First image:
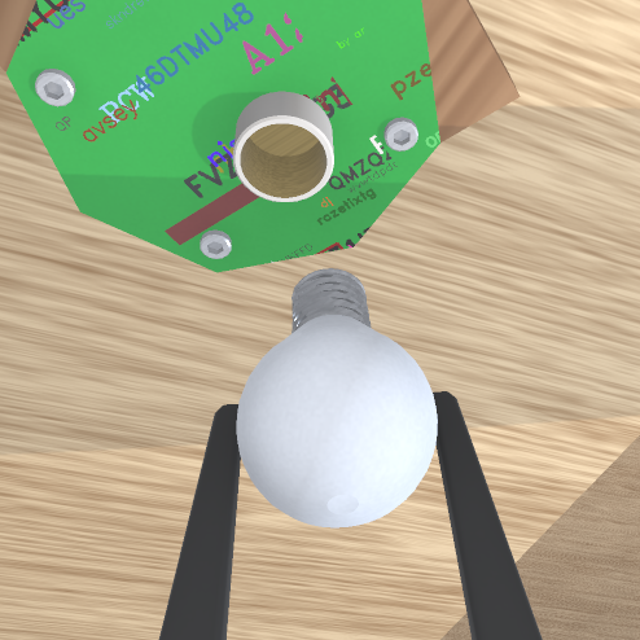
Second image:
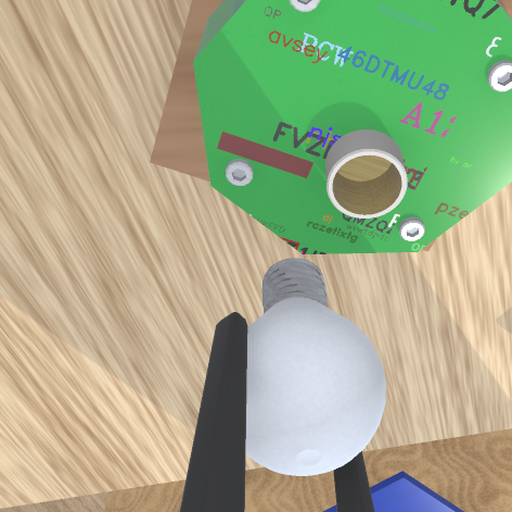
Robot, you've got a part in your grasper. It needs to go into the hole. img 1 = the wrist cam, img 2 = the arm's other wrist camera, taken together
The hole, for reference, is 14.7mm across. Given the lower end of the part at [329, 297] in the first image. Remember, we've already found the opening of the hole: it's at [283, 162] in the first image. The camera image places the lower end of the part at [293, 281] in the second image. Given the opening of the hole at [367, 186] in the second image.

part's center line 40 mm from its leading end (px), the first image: [340, 466]
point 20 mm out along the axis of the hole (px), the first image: [282, 232]
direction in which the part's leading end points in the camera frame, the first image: [-0.09, -0.59, 0.80]
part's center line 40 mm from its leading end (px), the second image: [306, 425]
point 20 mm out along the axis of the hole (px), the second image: [375, 243]
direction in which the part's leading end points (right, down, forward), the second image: [-0.09, -0.60, 0.79]
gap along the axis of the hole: 7.7 mm
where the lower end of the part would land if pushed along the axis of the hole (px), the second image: [293, 260]
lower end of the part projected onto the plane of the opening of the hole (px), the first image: [328, 270]

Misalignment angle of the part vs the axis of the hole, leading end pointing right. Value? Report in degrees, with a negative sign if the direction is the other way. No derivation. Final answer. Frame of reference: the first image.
0

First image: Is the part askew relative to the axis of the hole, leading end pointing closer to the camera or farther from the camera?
farther

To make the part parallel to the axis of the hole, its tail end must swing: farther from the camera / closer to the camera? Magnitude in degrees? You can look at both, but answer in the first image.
farther, 5°

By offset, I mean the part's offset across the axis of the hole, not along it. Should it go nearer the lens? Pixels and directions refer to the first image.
Yes

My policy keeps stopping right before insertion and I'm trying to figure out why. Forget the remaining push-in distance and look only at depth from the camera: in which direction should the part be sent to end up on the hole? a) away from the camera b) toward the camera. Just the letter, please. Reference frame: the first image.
b

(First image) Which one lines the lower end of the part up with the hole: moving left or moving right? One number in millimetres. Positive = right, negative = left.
-7.6

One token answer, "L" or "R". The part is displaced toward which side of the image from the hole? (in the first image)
R

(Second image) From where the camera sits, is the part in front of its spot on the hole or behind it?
behind
